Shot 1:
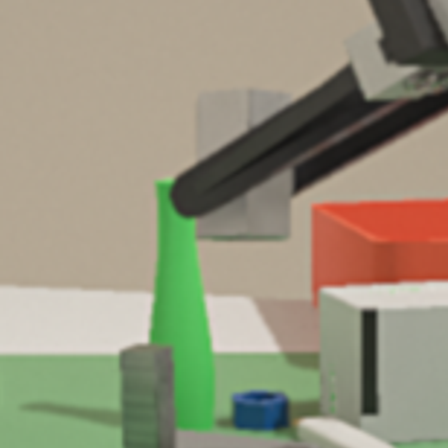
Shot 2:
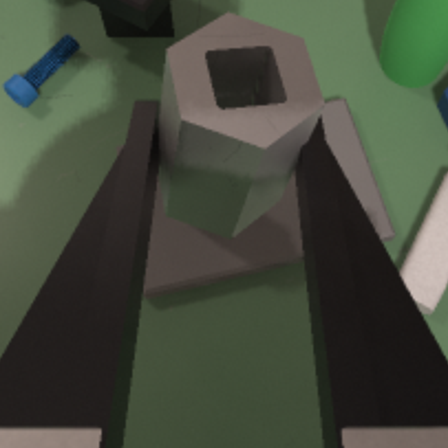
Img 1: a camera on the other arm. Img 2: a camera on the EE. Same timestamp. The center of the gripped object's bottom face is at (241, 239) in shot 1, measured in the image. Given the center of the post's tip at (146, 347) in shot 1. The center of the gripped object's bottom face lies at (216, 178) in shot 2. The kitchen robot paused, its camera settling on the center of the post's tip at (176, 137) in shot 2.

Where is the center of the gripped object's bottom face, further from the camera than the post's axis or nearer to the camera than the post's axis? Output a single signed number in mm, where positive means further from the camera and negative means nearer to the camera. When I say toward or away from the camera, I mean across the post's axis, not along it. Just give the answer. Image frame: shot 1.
-5.8

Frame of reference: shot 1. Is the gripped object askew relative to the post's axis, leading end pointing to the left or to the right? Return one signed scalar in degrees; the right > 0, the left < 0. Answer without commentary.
-2

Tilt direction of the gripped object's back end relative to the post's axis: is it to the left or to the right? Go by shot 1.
Right

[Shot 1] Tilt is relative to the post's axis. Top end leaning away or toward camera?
away

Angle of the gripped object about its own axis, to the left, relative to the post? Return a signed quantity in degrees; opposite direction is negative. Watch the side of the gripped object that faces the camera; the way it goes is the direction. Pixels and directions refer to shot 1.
2
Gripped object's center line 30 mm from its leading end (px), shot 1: (243, 102)
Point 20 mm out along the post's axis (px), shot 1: (143, 260)
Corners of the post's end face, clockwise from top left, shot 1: (118, 350), (137, 342), (174, 345), (155, 352)
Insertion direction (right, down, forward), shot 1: [0.03, 0.99, 0.14]
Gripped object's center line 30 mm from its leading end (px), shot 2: (244, 81)
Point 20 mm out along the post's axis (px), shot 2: (169, 91)
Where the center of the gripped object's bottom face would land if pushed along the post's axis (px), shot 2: (219, 226)
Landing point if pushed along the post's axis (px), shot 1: (244, 350)
